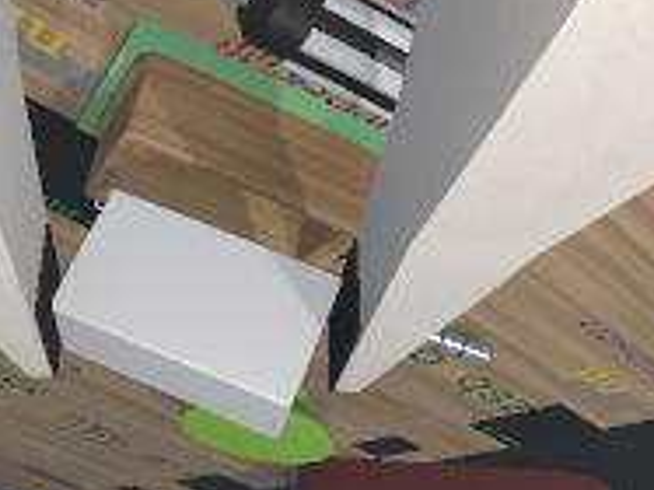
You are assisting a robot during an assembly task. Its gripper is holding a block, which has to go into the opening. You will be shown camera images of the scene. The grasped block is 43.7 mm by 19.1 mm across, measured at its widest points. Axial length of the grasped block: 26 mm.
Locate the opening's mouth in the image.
(220, 215)

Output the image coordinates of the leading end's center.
(225, 255)

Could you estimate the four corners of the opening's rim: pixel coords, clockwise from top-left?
(136, 148), (341, 237), (292, 273), (102, 194)

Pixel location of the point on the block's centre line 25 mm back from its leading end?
(169, 371)

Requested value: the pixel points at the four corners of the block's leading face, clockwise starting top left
(118, 189), (340, 276), (324, 318), (123, 237)

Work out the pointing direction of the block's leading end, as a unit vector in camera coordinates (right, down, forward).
[0.42, -0.83, 0.36]

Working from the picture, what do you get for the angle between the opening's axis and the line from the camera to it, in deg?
59°

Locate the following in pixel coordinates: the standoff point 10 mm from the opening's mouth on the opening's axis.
(210, 256)

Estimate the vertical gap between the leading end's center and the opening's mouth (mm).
16 mm

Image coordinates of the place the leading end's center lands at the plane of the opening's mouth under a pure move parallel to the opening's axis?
(240, 186)

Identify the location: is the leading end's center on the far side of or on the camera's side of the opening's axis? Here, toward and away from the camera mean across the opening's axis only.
Camera's side

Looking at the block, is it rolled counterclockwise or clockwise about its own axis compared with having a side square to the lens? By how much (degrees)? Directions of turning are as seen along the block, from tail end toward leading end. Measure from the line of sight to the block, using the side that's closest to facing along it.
Counterclockwise, 9°

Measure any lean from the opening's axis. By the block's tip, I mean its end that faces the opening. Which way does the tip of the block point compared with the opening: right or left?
Right

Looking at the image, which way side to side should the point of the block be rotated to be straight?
Left

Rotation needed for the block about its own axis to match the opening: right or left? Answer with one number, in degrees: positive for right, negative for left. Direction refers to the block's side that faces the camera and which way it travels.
+22

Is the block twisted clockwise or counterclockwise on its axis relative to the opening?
Counterclockwise

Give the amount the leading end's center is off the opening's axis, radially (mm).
13 mm
